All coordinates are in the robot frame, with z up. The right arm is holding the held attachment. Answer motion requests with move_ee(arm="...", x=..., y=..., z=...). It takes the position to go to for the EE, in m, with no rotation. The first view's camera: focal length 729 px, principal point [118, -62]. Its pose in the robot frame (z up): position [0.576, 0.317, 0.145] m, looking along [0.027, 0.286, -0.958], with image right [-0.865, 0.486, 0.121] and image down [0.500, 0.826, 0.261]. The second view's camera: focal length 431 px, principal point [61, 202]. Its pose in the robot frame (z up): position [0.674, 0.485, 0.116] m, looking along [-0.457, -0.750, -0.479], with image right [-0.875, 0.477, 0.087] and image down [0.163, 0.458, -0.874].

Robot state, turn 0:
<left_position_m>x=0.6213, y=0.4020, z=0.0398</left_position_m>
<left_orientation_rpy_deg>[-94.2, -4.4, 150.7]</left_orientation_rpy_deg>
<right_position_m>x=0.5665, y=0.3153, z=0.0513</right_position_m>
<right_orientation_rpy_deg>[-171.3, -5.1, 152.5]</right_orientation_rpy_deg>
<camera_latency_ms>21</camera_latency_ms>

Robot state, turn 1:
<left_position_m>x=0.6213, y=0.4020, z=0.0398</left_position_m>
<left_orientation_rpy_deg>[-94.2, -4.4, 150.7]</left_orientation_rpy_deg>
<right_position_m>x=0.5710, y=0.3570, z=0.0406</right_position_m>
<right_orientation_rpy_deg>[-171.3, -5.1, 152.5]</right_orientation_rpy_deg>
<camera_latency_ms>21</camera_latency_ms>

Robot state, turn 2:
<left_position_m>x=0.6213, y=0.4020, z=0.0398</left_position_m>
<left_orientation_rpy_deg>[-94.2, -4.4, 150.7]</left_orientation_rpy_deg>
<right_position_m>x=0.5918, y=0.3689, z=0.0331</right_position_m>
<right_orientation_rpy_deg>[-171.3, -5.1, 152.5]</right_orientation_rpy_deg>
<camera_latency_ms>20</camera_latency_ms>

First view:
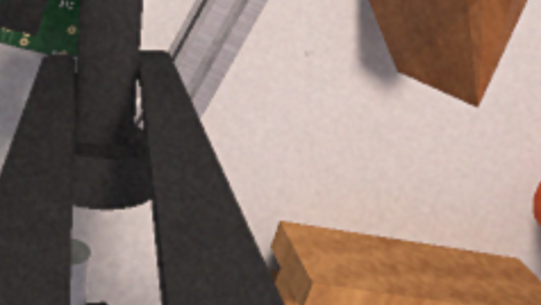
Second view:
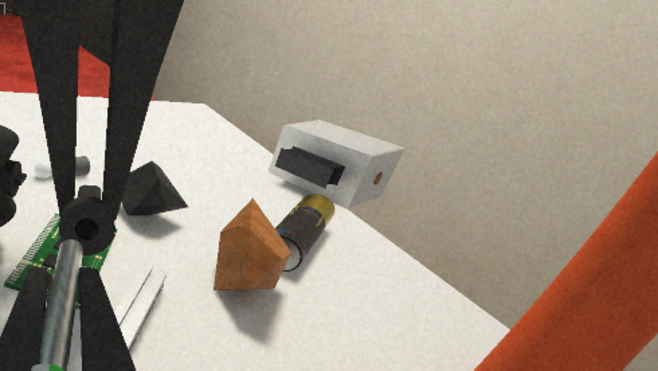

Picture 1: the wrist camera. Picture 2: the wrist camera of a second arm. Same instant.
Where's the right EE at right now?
x=0.5918, y=0.3689, z=0.0331

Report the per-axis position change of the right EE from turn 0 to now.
x=0.0253, y=0.0536, z=-0.0182
